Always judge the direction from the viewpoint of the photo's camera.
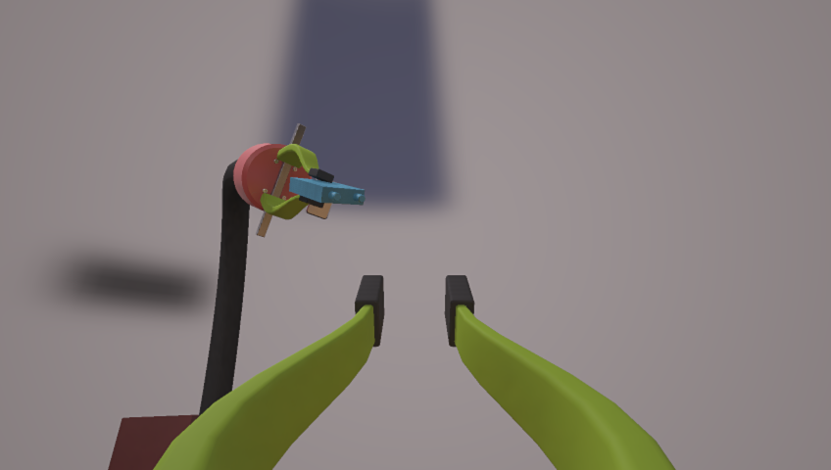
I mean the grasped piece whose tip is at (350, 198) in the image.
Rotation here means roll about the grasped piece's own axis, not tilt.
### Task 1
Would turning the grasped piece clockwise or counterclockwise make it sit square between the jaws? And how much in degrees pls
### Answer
17° clockwise
